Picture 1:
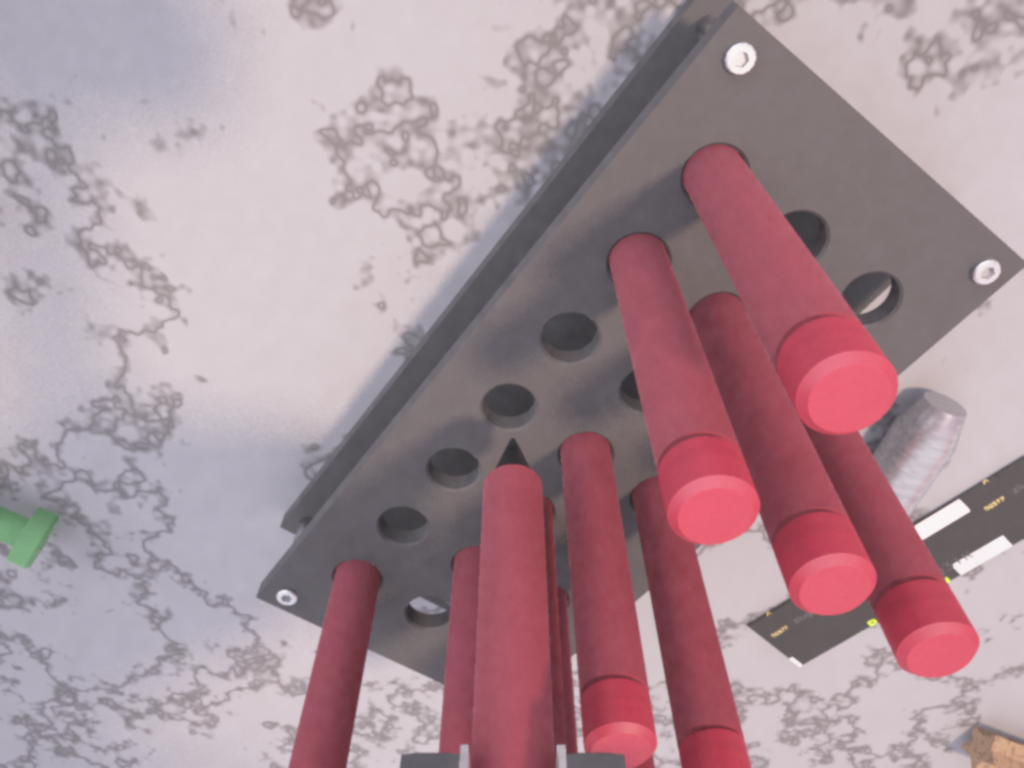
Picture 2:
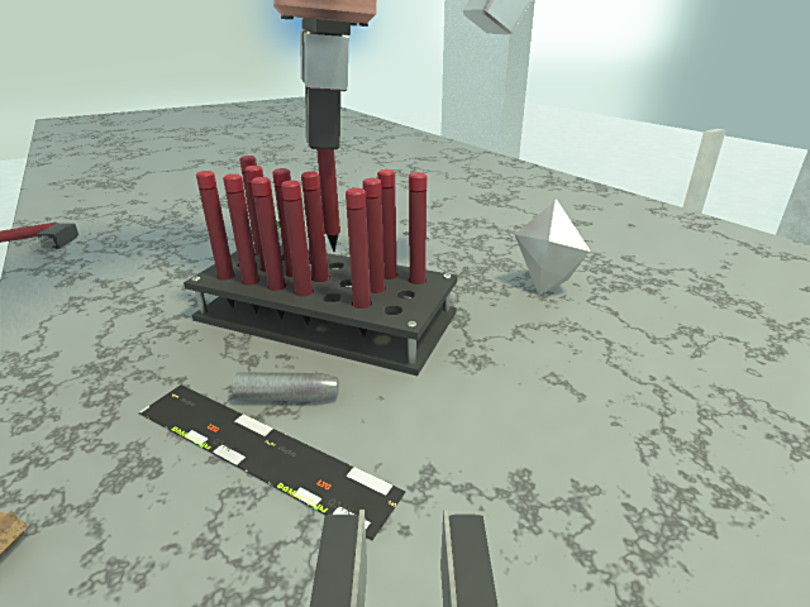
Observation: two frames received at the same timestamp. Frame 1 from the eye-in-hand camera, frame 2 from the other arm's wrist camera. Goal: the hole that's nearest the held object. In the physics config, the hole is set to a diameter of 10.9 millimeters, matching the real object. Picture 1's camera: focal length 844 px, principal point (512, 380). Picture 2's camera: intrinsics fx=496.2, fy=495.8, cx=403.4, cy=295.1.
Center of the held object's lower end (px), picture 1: (512, 440)
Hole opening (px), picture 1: (509, 408)
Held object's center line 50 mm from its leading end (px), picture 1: (512, 652)
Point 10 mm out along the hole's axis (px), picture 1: (509, 437)
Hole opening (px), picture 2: (335, 265)
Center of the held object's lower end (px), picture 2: (334, 251)
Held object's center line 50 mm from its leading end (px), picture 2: (327, 177)
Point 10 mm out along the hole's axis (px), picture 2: (334, 252)
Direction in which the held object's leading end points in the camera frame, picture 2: [0.01, 0.87, 0.49]
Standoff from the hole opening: 10.4 mm
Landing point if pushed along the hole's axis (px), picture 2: (335, 266)
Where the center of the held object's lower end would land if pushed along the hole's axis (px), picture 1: (512, 409)
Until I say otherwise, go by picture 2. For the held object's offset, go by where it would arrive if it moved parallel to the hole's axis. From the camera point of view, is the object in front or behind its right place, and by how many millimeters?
In front, 0.7 mm
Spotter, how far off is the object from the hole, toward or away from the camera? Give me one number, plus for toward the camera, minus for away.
+0.7 mm
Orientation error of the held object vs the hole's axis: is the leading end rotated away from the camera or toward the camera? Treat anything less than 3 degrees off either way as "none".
none
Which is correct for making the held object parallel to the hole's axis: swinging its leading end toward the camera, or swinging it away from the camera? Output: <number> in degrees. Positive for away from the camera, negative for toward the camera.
0
